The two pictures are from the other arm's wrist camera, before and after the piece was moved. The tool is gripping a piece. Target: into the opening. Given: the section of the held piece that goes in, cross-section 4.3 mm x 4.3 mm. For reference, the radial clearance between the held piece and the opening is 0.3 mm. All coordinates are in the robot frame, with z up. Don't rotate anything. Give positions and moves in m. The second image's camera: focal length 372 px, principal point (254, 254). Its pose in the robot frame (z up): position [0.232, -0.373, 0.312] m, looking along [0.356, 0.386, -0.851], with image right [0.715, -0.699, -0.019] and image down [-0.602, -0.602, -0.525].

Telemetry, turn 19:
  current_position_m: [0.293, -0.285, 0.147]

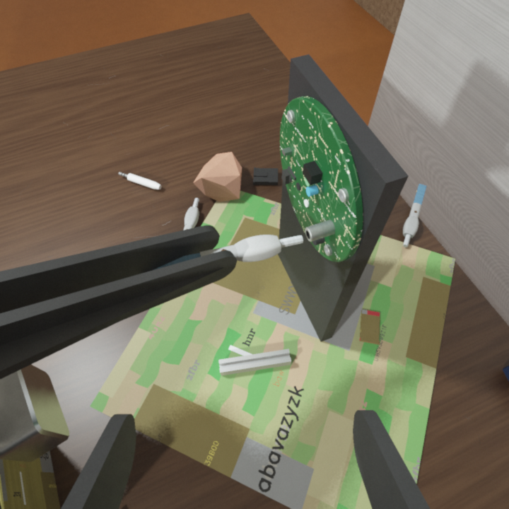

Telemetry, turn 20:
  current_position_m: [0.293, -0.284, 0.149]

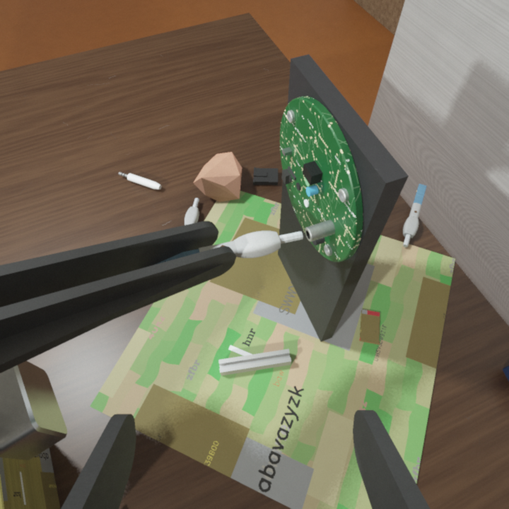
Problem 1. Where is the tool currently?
[0.293, -0.284, 0.149]
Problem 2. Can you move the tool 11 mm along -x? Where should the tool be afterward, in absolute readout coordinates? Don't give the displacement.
[0.282, -0.284, 0.149]
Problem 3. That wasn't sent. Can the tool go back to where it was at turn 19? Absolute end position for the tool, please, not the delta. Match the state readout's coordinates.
[0.293, -0.285, 0.147]
